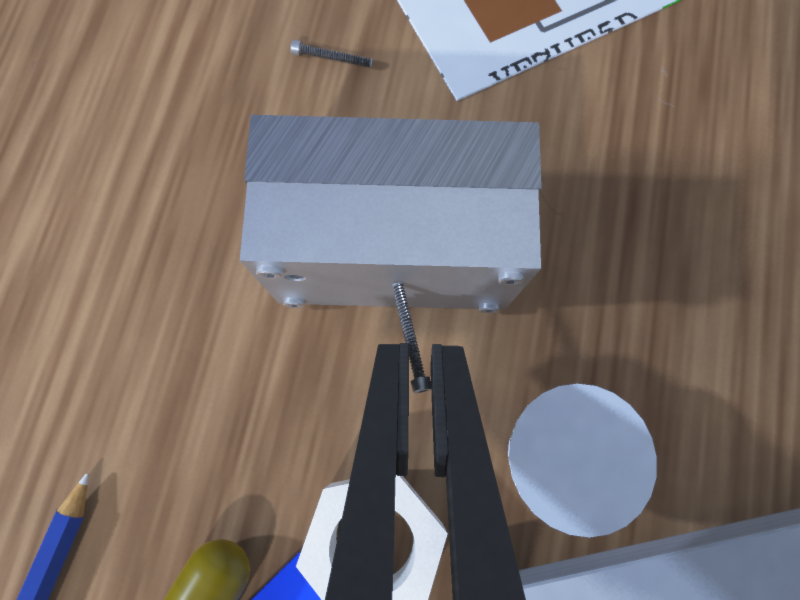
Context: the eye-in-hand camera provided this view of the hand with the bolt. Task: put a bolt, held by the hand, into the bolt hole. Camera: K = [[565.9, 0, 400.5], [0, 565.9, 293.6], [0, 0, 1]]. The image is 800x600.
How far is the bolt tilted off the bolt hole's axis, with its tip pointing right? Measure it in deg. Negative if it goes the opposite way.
-13.7

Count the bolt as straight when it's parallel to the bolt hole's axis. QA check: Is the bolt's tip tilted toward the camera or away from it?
The tip is tilted 6.3° away from the camera.

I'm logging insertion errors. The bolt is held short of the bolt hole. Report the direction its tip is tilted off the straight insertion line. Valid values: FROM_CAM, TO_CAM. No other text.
FROM_CAM

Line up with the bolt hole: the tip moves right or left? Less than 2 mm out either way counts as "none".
left

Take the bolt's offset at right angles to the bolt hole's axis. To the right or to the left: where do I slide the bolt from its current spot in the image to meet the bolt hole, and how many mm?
To the left, 25.2 mm

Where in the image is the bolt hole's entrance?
(294, 278)

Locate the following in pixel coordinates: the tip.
(397, 284)

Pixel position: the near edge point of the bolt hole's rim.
(294, 275)

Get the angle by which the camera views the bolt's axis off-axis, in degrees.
70.9°

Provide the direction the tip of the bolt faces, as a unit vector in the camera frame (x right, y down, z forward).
[-0.22, -0.92, 0.31]

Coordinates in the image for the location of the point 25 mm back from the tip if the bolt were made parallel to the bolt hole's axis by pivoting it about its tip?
(394, 386)

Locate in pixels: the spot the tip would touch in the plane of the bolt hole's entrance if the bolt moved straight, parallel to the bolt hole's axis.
(397, 282)
